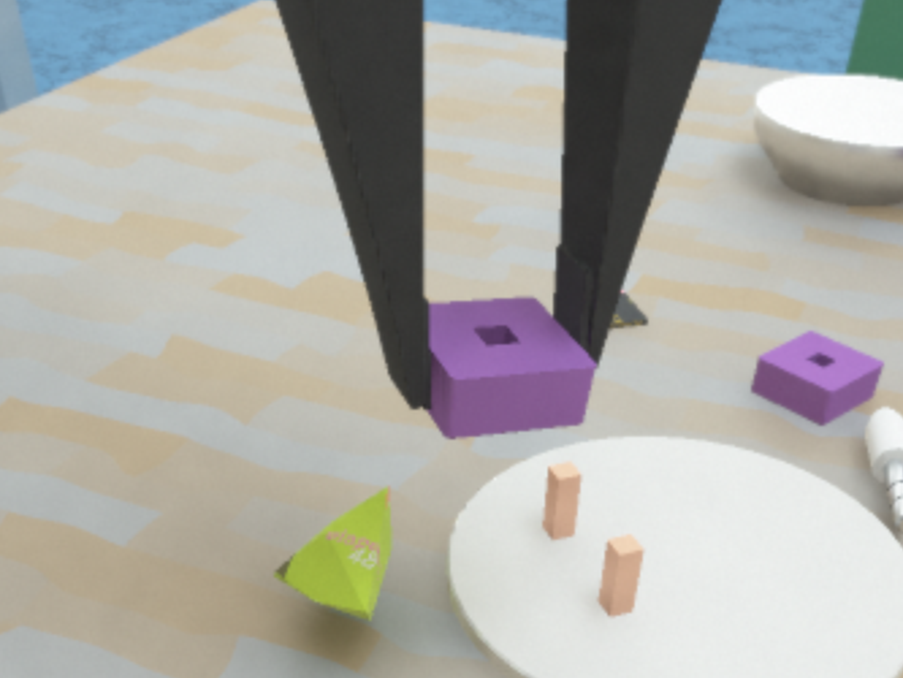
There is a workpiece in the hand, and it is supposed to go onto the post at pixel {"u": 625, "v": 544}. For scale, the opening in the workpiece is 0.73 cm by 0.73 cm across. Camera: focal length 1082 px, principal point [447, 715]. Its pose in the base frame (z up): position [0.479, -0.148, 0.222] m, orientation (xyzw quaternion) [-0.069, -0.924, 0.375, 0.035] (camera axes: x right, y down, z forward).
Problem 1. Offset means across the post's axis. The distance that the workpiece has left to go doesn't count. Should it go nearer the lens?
No
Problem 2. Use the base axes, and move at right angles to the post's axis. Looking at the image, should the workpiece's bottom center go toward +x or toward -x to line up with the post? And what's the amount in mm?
-x, 37.4 mm
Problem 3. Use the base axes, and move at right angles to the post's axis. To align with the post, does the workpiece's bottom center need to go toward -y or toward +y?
-y
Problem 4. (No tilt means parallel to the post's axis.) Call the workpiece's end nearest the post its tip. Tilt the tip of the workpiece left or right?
Right
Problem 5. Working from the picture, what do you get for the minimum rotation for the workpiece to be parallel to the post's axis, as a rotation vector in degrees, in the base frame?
[0, 5, 0]
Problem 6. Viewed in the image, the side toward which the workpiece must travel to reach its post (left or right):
Right
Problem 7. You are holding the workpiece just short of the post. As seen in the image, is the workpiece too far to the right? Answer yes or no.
No
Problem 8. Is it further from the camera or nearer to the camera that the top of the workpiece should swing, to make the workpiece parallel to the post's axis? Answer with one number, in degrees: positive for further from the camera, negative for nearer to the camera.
-1.1
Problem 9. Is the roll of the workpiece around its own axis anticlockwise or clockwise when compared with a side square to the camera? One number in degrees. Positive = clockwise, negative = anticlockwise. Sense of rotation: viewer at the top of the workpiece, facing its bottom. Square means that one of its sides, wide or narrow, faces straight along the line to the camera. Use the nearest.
-26.8
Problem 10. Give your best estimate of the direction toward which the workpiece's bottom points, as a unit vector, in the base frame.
[0.10, -0.01, -1.00]
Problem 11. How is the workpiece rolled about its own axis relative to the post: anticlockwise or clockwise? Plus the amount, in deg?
0.0°
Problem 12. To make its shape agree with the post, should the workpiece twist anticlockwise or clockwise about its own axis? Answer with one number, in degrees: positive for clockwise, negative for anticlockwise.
0.0
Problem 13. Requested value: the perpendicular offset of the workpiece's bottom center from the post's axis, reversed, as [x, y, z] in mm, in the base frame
[-37.4, -9.1, 0.0]
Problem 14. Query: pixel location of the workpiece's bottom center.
[487, 393]
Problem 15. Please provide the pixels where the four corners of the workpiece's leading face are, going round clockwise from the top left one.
[393, 363], [524, 352], [585, 425], [445, 440]
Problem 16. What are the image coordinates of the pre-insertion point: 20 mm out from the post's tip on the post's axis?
[637, 473]
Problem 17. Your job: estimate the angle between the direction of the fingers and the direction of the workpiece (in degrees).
7.1°
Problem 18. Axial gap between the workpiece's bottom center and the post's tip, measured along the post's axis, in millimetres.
47.6 mm
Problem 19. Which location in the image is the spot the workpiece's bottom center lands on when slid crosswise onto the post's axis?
[655, 360]
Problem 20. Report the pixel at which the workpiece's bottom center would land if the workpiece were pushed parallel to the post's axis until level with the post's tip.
[479, 581]
